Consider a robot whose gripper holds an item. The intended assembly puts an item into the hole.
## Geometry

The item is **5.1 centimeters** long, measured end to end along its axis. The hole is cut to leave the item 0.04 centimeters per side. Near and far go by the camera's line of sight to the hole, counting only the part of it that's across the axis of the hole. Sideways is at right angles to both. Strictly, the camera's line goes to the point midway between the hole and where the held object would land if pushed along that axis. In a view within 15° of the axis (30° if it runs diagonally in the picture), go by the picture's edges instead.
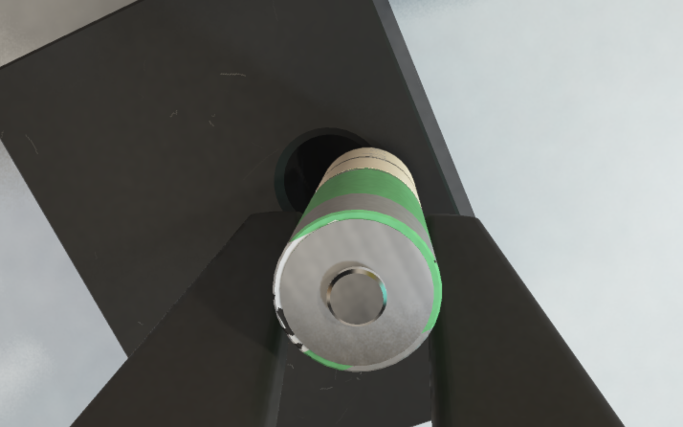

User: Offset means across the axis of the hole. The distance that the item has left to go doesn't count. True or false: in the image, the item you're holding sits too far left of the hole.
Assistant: False
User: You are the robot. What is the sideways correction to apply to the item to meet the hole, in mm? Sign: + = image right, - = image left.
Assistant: -6 mm
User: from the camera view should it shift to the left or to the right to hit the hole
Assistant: to the left
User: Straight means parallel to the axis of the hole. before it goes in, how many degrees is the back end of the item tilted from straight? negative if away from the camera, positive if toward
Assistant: +7°
